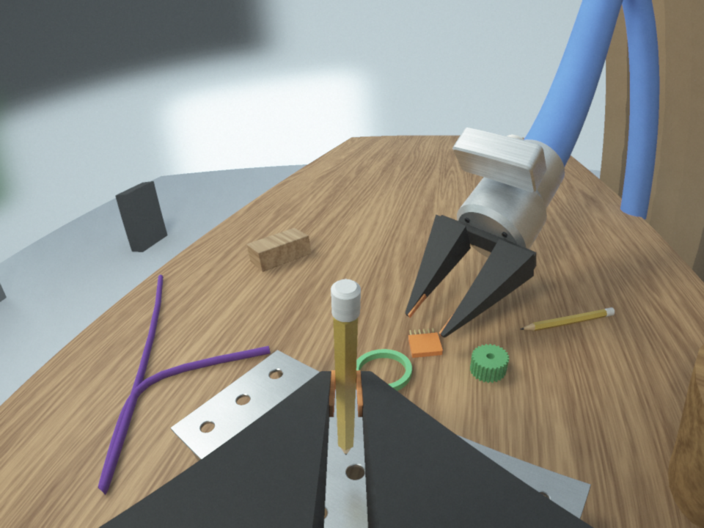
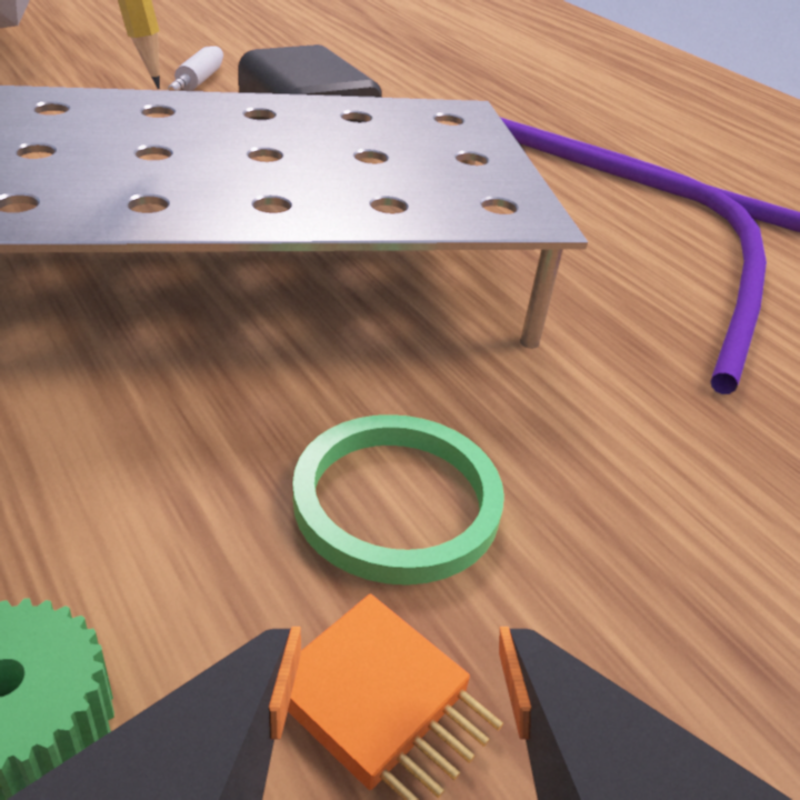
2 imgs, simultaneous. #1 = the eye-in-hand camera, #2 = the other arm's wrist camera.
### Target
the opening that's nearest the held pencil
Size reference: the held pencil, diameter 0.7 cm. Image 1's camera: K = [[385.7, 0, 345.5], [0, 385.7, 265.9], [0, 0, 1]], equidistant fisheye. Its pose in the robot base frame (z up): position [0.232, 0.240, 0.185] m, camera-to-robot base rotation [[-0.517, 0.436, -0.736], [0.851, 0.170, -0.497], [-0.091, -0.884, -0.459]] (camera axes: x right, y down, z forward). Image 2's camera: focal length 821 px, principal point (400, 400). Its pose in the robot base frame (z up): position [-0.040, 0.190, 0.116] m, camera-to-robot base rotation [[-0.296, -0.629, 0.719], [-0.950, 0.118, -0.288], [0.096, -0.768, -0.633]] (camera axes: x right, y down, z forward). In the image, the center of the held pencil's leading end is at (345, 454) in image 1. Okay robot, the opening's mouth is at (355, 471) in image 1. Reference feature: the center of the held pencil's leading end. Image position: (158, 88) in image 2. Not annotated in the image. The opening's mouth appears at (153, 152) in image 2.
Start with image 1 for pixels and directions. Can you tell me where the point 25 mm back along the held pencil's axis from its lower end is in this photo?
(345, 427)
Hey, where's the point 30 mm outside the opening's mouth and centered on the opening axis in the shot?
(349, 432)
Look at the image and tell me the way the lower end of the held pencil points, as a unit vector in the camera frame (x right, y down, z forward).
[0.00, 0.78, 0.62]
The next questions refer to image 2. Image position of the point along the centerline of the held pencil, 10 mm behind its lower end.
(146, 42)
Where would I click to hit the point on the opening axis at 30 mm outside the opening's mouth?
(140, 18)
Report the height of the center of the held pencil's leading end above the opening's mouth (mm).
14.5 mm
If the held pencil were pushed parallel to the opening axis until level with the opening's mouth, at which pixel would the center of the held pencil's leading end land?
(164, 149)
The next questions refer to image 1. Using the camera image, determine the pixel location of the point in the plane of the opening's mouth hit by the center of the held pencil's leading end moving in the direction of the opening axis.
(348, 471)
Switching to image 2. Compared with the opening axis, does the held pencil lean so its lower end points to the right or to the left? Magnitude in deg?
right, 10 degrees
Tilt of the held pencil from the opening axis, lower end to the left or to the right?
right
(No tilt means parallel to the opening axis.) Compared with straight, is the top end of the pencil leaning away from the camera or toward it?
Away
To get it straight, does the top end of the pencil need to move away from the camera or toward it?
Toward
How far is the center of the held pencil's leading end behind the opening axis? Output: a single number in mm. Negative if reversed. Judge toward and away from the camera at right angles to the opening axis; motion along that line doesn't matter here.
1.5
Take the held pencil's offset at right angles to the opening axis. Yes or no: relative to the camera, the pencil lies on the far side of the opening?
Yes
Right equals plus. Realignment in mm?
-2.5 mm
